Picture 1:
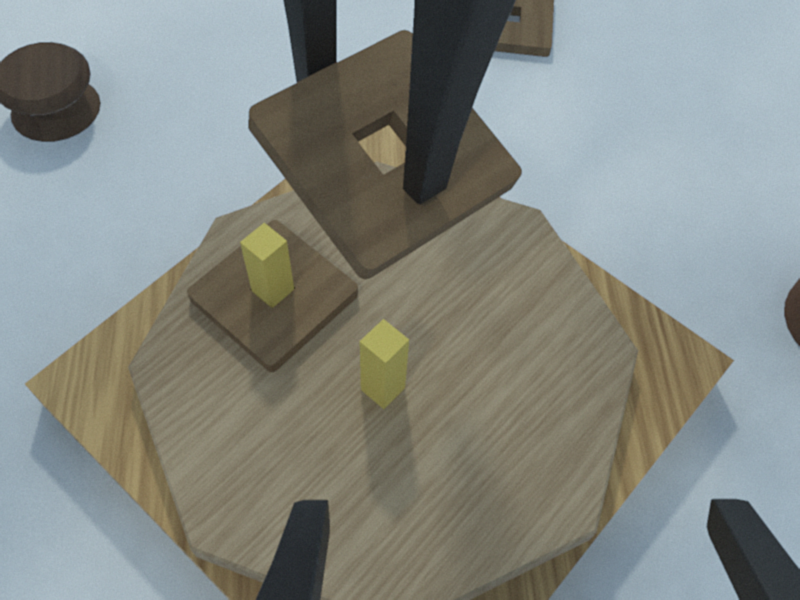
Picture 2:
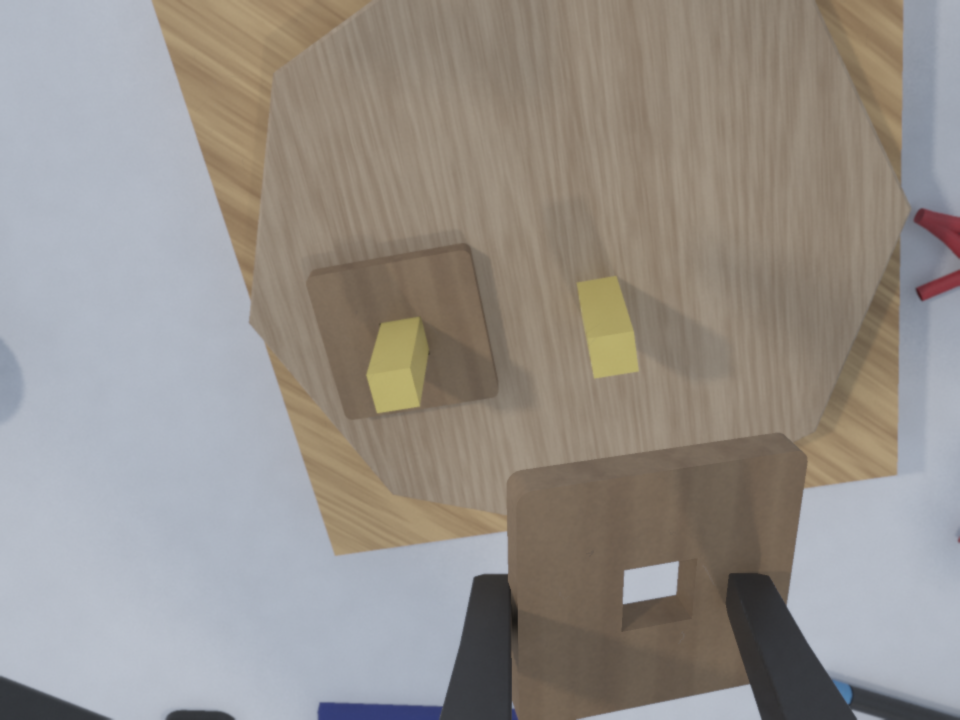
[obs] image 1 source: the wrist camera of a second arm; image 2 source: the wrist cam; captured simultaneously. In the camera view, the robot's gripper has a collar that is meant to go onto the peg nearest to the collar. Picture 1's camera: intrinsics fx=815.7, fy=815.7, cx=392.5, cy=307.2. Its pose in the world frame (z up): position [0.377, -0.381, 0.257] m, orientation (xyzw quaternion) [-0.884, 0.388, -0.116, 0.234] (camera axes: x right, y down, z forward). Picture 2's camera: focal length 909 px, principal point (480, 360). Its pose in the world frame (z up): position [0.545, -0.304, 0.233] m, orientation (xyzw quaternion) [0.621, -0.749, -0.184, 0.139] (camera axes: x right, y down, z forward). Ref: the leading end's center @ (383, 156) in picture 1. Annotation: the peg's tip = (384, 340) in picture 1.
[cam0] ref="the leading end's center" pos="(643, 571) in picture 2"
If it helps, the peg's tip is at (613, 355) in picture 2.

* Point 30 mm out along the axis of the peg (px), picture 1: (386, 282)
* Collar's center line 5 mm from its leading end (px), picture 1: (388, 142)
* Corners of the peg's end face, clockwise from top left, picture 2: (587, 338), (633, 331), (638, 371), (594, 378)
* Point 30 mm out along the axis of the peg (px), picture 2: (631, 427)
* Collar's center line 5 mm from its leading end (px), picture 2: (657, 593)
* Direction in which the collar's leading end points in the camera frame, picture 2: [-0.22, -0.41, 0.89]
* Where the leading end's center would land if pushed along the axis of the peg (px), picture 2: (596, 349)
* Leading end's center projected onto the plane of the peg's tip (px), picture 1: (380, 328)
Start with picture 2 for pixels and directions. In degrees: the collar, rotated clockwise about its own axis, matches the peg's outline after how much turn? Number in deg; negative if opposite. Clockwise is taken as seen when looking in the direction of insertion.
-10
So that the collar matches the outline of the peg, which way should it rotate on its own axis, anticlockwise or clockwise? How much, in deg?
10° anticlockwise
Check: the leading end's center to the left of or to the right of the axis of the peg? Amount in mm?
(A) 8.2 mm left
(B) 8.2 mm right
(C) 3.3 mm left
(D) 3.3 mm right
C
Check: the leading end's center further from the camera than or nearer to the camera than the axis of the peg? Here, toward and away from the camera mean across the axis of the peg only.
Nearer
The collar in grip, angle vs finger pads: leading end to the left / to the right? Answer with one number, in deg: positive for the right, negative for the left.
-14
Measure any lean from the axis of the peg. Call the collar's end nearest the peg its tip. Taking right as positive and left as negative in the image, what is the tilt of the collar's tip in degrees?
-14°
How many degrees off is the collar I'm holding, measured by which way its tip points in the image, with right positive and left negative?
-14°
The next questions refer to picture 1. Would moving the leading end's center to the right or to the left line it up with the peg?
Right
